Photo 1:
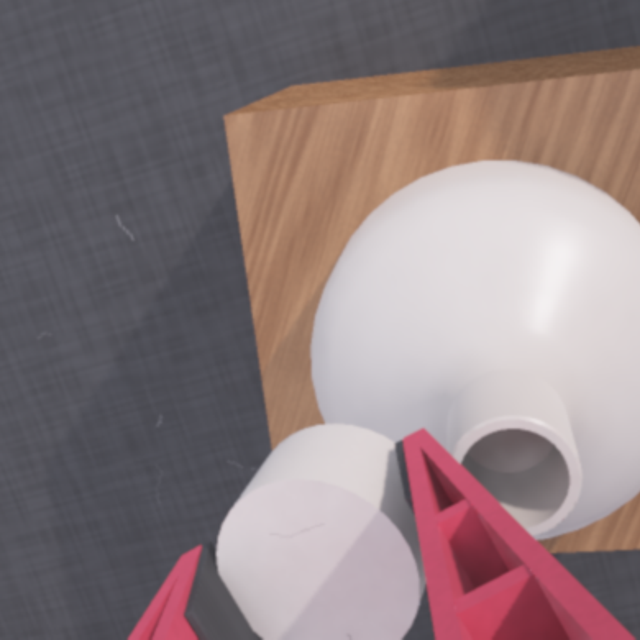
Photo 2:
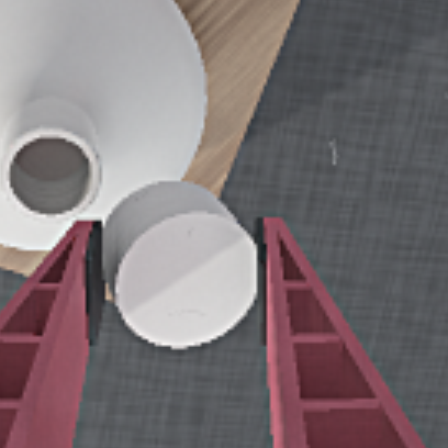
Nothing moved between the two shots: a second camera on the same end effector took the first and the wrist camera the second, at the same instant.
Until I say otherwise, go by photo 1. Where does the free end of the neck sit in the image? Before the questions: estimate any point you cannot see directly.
[513, 479]
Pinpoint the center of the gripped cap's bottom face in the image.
[347, 509]
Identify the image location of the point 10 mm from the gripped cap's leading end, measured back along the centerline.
[323, 559]
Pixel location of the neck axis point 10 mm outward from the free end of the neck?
[518, 520]
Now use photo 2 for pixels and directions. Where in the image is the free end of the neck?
[50, 176]
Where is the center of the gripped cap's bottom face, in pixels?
[165, 245]
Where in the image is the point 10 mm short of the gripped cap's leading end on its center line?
[184, 273]
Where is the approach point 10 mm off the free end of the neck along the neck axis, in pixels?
[51, 199]
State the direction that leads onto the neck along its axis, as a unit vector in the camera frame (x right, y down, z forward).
[-0.15, -0.23, 0.96]
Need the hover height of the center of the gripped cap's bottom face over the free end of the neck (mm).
8.9 mm
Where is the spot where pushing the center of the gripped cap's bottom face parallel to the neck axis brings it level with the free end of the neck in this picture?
[159, 222]
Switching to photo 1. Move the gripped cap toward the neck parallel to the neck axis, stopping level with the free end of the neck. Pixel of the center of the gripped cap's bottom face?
[355, 473]
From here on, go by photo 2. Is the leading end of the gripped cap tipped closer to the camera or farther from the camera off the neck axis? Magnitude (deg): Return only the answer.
Closer, 3°
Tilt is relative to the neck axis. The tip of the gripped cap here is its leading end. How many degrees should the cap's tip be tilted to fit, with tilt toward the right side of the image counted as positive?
9°
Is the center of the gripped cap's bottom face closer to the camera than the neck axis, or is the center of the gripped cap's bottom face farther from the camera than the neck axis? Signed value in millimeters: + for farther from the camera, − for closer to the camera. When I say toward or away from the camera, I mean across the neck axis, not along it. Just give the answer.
10.7
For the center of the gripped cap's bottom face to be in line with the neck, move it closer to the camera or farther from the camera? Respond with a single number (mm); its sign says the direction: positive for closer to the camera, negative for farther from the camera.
10.7
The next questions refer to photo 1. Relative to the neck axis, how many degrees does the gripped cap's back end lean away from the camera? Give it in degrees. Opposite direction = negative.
3
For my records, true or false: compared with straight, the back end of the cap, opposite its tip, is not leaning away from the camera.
False
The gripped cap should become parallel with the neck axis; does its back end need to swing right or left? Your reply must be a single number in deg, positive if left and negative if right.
-9
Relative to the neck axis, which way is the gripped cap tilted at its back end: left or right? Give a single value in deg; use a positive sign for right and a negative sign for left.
-9
